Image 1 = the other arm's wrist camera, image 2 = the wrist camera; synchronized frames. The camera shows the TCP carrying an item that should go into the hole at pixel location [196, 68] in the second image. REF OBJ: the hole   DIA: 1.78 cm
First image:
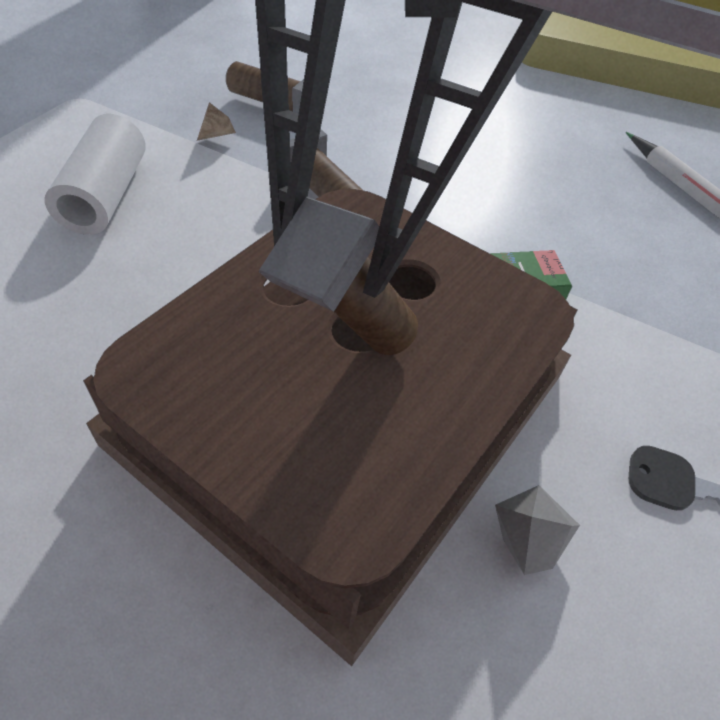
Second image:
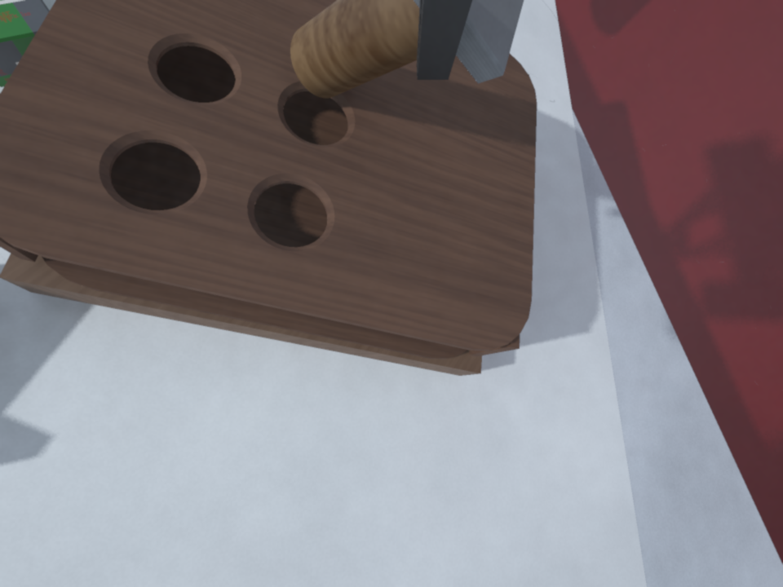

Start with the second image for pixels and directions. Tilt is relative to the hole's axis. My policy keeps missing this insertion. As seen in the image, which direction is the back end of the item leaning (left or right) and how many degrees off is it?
Right, 24 degrees
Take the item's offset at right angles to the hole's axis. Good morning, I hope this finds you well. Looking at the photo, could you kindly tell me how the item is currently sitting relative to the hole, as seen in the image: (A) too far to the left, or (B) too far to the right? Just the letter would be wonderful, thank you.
B
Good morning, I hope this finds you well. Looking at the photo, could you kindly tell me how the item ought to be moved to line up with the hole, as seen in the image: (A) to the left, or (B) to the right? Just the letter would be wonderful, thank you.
A
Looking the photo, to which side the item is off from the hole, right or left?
Right
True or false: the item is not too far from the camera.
False
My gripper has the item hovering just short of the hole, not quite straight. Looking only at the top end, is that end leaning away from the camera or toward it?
Toward the camera.
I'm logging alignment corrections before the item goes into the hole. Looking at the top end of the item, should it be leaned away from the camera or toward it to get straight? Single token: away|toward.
away
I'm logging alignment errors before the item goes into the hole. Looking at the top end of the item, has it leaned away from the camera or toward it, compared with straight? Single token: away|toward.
toward
